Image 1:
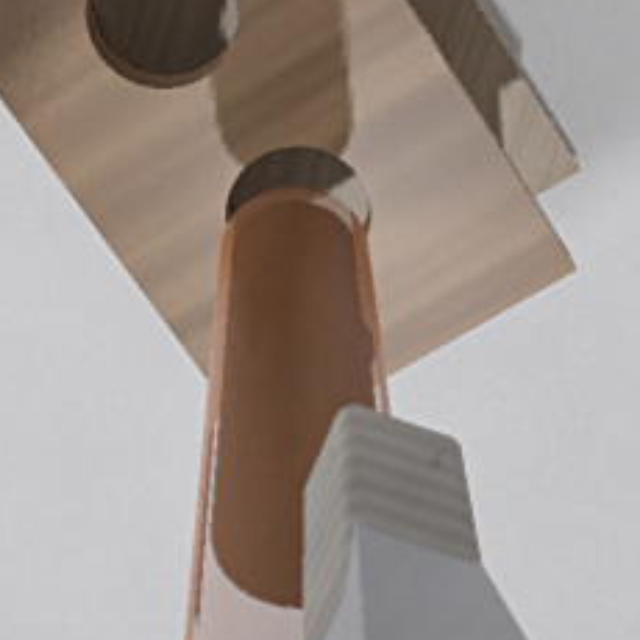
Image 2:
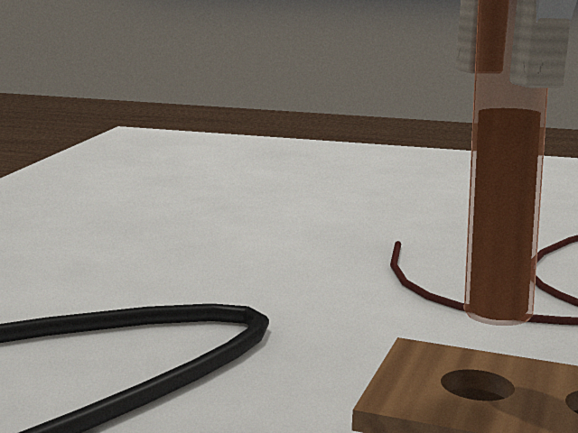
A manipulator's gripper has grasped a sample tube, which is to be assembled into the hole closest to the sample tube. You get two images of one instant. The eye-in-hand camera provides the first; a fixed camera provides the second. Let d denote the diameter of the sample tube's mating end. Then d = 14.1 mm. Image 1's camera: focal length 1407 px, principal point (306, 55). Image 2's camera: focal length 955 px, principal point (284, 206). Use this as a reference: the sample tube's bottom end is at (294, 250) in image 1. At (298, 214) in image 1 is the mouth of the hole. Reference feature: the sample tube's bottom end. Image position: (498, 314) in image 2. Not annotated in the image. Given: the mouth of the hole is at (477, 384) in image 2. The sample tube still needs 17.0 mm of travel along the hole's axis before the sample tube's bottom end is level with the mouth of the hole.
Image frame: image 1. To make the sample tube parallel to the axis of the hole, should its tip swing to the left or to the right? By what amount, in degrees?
1° right
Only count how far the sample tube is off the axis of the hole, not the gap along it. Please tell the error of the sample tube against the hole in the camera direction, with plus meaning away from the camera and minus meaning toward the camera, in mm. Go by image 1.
-3.5 mm
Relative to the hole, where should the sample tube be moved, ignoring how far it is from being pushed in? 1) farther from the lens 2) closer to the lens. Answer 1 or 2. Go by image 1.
1
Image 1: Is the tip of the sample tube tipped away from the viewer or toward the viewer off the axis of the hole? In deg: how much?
2° toward
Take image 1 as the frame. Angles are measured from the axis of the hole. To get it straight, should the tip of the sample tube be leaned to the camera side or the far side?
Lean it 2° to the far side.
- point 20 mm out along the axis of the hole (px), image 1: (297, 298)
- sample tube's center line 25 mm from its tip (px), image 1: (297, 392)
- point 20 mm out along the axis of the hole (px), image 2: (485, 296)
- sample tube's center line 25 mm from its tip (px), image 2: (504, 198)
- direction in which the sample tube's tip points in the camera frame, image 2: [0.00, 0.97, 0.24]
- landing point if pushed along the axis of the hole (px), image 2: (490, 390)
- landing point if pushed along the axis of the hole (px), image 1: (295, 184)
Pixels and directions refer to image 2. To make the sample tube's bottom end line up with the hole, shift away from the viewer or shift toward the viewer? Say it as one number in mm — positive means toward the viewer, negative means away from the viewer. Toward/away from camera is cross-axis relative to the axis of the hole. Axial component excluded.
-1.9
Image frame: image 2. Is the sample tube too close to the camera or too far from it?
Too close
